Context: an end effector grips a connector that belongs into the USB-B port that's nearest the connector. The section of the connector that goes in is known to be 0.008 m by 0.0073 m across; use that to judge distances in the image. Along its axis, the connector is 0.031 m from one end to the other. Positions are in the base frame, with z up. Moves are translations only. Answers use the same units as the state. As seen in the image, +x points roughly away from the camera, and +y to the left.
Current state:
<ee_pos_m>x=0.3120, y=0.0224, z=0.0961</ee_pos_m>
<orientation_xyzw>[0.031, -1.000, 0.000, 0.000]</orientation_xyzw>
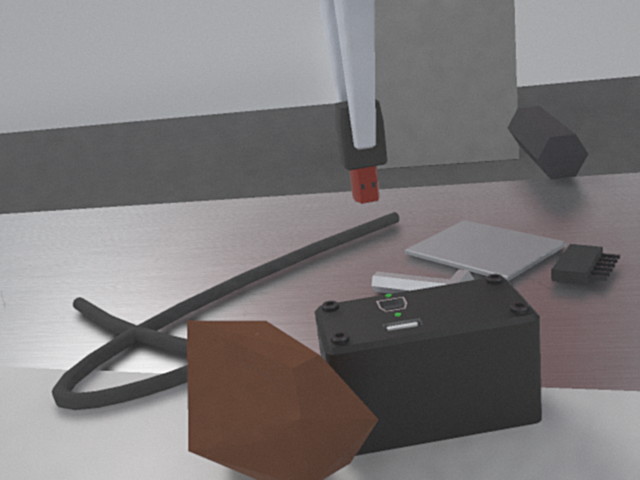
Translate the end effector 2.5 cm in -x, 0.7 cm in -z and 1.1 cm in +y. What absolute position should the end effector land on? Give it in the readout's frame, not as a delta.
x=0.2870, y=0.0334, z=0.0891
